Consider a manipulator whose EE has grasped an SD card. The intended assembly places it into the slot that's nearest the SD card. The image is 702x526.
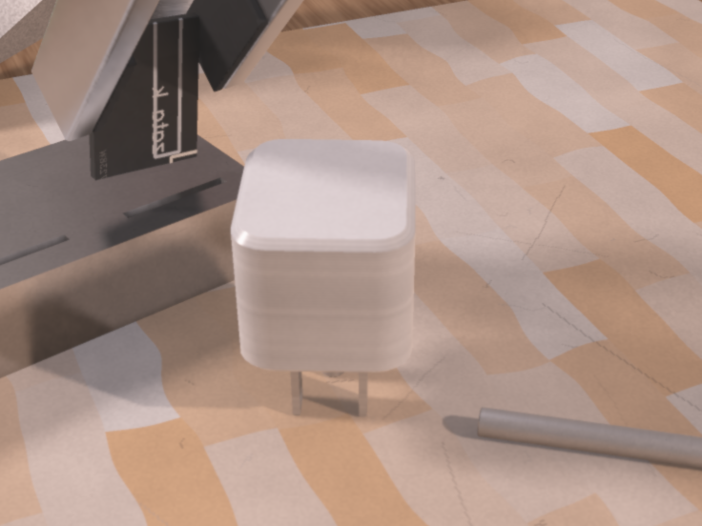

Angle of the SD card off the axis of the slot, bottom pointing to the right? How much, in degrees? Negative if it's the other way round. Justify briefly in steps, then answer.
Bottom at x=144, y=166
20 mm back along its center line: x=144, y=79
If it were straight, that would be at x=133, y=79
The difference has a component of 10.8 px to the right
At about 5.03 px/mm, that's 10.8 / 5.03 = 2.1 mm
Its tail end leans asin(2.1 / 20) = 6° that way, so its bottom points to the left
=> -6
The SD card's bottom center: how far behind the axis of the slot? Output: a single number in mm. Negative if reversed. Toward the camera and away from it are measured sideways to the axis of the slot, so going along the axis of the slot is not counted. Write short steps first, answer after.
Bottom at x=144, y=166, slot at x=175, y=197
Gap along the axis ≈ 5.4 mm
Pushed straight in, it lands at x=147, y=189
Its miss has a component of 10.7 px away from the viewer
Scale that way ≈ 2.34 px/mm
Offset = 10.7 / 2.34 = 4.6 mm
=> 4.6
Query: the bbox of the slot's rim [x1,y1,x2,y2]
[122, 177, 226, 218]
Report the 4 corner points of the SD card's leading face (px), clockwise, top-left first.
x=90, y=176, x=191, y=153, x=196, y=157, x=95, y=181
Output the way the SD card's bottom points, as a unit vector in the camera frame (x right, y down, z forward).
[-0.12, 0.79, 0.60]
